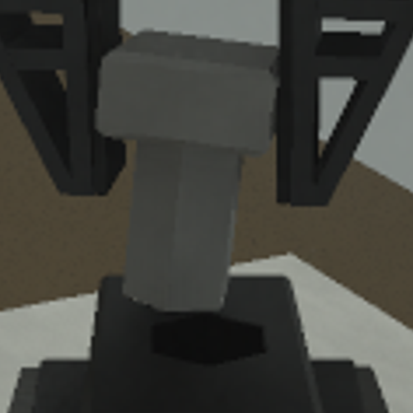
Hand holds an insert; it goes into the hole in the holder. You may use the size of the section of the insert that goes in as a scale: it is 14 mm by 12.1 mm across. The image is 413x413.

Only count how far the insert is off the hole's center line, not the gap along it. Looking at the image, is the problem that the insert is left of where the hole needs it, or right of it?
It's left of it.

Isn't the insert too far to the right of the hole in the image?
No

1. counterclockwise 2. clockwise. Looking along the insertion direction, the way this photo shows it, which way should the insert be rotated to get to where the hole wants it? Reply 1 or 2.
1

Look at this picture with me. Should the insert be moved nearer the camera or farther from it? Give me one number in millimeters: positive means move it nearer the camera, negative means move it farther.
+9 mm

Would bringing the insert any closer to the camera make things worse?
No

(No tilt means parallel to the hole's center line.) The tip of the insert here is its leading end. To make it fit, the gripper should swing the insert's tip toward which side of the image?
Right

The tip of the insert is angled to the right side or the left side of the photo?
It is angled to the left side.
